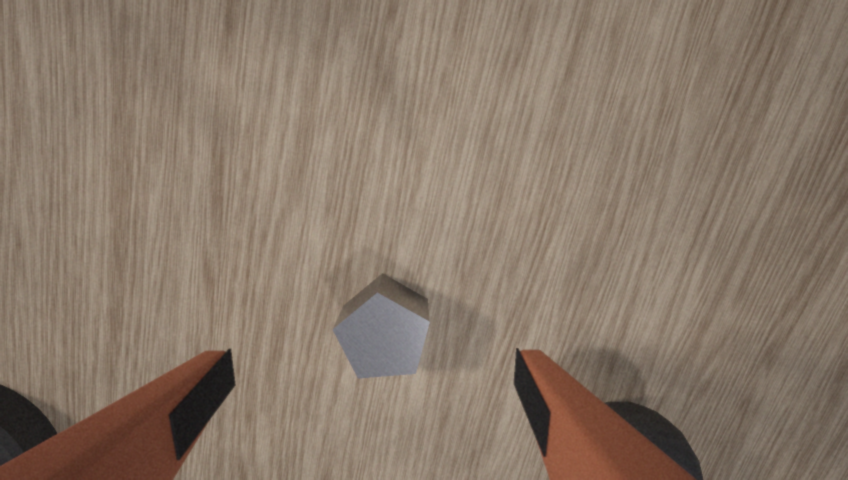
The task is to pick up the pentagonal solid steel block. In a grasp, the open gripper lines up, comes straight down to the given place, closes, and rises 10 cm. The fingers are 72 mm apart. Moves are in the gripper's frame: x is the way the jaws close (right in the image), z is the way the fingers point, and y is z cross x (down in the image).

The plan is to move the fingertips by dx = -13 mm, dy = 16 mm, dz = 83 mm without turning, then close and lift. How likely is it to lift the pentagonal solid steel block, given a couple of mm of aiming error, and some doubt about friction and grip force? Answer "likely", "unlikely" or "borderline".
borderline

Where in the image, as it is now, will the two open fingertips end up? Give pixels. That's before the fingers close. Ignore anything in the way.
(290, 297) and (441, 298)

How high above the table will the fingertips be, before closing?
13 mm

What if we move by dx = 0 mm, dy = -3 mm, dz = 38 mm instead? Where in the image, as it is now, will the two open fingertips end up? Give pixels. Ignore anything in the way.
(282, 298) and (488, 298)

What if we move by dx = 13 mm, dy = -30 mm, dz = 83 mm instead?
(340, 202) and (500, 203)
